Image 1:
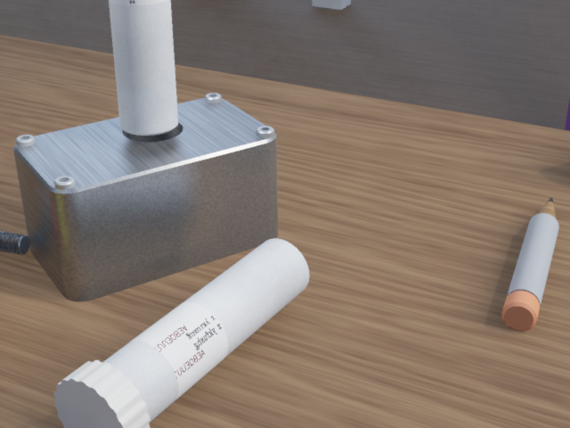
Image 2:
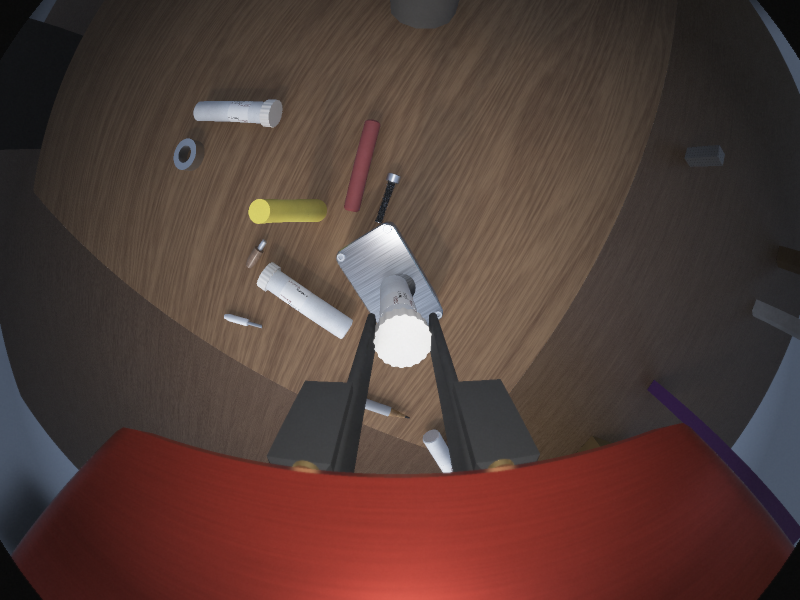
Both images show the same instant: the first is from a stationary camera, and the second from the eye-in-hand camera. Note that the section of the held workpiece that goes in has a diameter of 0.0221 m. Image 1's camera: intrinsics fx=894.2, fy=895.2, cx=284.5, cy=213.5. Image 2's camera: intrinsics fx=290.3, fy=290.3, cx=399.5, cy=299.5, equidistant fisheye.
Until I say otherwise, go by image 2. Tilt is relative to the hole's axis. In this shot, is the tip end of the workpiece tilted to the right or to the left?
It's tilted to the left.
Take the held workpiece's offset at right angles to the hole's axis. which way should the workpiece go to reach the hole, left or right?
right
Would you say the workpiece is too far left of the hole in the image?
Yes
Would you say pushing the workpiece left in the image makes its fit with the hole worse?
Yes
